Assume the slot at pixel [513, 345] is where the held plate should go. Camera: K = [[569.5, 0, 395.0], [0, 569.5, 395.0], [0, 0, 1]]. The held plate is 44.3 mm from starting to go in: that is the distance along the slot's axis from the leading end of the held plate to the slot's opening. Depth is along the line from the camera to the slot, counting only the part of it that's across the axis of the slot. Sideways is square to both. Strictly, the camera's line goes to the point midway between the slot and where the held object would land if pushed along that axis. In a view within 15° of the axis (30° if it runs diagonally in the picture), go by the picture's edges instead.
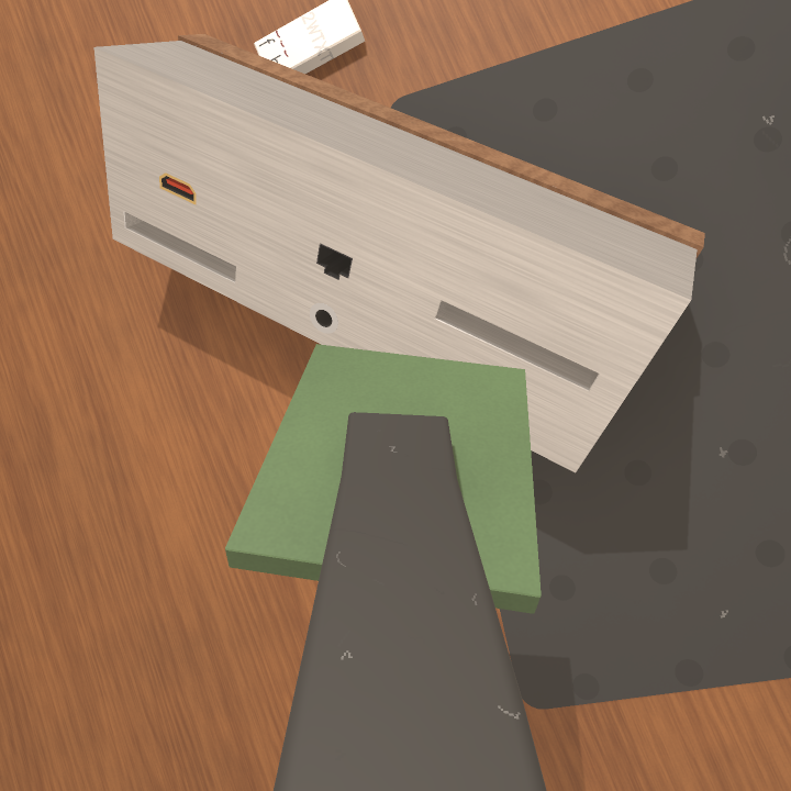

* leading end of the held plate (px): (418, 364)
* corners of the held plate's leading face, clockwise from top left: (316, 343), (525, 368), (521, 385), (317, 360)
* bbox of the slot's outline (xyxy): [435, 300, 598, 390]
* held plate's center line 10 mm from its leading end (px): (414, 389)
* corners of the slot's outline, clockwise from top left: (441, 300), (598, 374), (588, 390), (435, 318)
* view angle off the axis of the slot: 31°
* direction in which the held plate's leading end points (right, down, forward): [0.14, -0.62, 0.78]
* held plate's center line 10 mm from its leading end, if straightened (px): (401, 385)
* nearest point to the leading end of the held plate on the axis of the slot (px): (464, 424)
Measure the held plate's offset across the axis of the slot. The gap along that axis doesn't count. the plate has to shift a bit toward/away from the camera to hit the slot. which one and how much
away, 7.0 mm
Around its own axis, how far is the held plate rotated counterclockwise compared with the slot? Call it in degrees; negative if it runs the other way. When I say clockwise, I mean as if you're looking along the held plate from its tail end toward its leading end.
11
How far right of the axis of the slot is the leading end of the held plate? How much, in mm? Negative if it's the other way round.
-17.9
